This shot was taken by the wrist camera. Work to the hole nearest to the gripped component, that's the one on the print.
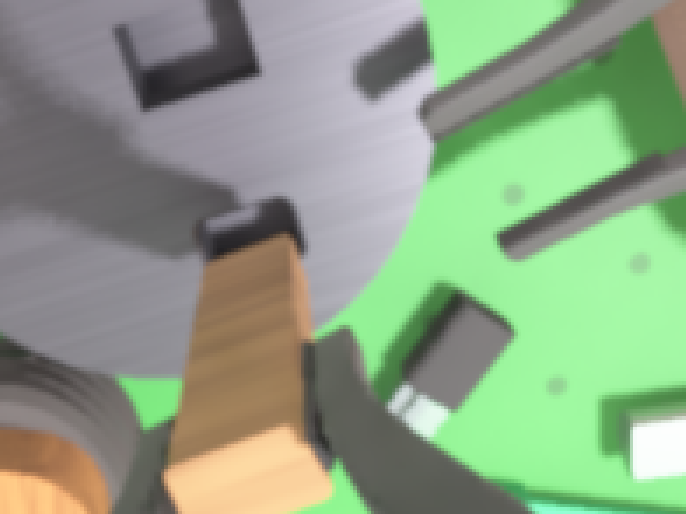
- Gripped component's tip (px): (255, 275)
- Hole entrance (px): (250, 240)
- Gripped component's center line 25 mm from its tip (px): (253, 326)
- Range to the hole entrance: 19.7 cm
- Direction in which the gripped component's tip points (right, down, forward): [-0.02, -0.38, 0.93]
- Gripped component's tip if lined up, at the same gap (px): (249, 276)
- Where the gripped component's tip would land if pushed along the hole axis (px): (255, 238)
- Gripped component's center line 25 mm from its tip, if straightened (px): (254, 332)
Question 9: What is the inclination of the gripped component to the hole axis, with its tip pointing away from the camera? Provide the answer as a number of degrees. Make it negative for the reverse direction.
+2.1
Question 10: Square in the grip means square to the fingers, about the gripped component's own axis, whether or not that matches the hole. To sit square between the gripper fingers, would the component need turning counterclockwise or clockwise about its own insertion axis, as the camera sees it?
Counterclockwise
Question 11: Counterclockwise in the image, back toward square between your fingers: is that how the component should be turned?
Yes
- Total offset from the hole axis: 0.9 mm
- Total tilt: 2.1°
